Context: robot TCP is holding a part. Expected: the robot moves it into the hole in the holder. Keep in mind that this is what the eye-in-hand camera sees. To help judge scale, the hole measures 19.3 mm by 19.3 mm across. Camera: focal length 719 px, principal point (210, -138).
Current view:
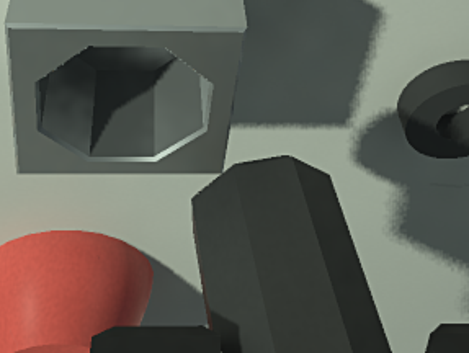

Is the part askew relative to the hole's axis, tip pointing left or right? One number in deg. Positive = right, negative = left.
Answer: -6

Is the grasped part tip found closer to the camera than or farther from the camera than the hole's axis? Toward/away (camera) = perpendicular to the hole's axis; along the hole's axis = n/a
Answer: farther

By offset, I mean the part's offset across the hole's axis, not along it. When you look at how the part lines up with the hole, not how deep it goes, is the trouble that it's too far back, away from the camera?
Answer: Yes
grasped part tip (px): (258, 196)
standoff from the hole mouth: 2.7 mm
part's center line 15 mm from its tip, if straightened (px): (276, 324)
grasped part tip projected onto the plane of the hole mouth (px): (256, 177)
